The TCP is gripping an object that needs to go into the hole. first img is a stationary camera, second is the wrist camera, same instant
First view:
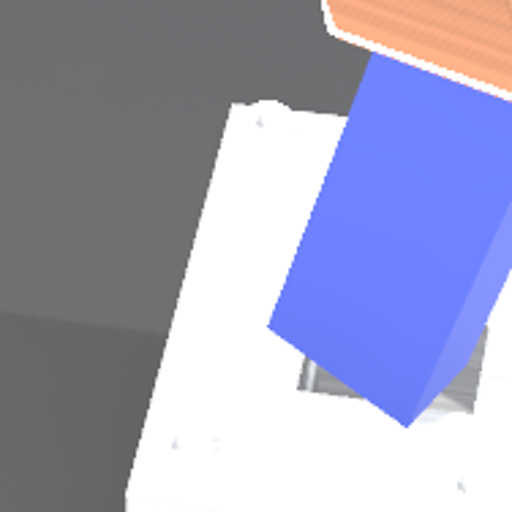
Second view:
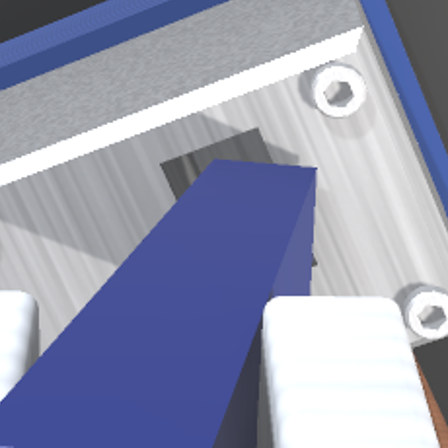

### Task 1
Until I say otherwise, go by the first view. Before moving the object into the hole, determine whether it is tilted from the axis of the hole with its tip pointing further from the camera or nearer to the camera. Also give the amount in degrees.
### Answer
Further, 1°
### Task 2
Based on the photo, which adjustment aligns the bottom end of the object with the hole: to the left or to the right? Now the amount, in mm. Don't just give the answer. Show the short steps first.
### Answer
Tip at (365, 350), hole at (393, 358)
Gap along the axis ≈ 2.9 mm
Pushed straight in, it lands at (365, 366)
Its miss has a component of 28.3 px to the left
Scale that way ≈ 8.94 px/mm
Offset = 28.3 / 8.94 = 3.2 mm
Answer: Right, 3.2 mm
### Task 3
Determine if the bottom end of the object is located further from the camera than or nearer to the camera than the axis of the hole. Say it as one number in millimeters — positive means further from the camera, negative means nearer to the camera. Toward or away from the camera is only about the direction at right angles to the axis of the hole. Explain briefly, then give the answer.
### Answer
The first view: tip at (365, 350), hole at (393, 358)
The second view: tip at (261, 240), hole at (239, 214)
Let g be the gap along the axis, d the offset away from the first view's camera, and s the offset to the right in the first view
s ≈ -3.2 mm
In the first view it looks 0.8 mm out along the axis: 0.64 g + 0.77 d + 0.01 s = 0.8
In the second view it looks 2.8 mm across the axis (right is positive): -0.84 d - 0.54 s = 2.8
Solving: g = 2.8 mm, d = -1.3 mm
Answer: -1.3
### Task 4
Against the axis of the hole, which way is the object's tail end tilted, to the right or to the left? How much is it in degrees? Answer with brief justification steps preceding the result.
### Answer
Tip at (365, 350)
30 mm back along its center line: (438, 179)
If it were straight, that would be at (363, 168)
The difference has a component of 74.3 px to the right
At about 9.59 px/mm, that's 74.3 / 9.59 = 7.7 mm
Its tail end leans asin(7.7 / 30) = 15° that way, so its tip points to the left
Answer: Right, 15°
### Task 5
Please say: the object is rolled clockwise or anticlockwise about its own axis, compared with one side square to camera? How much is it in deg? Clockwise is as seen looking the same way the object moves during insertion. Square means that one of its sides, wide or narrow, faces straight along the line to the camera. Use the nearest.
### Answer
Clockwise, 16°
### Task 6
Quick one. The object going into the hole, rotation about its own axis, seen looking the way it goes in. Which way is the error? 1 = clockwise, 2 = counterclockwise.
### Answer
1
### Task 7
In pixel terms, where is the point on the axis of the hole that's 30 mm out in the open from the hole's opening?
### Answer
(393, 178)
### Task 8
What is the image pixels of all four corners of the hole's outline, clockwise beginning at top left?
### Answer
(316, 303), (489, 326), (473, 414), (296, 390)
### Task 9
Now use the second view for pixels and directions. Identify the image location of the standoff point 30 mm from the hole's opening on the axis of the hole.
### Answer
(237, 344)
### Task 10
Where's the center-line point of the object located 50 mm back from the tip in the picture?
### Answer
(196, 379)
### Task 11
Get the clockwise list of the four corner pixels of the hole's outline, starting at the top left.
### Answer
(159, 163), (257, 126), (318, 265), (221, 298)
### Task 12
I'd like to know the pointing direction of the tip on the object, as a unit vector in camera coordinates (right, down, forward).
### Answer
[0.20, -0.03, 0.98]
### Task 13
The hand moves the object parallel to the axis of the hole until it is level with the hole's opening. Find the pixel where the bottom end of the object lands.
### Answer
(261, 229)
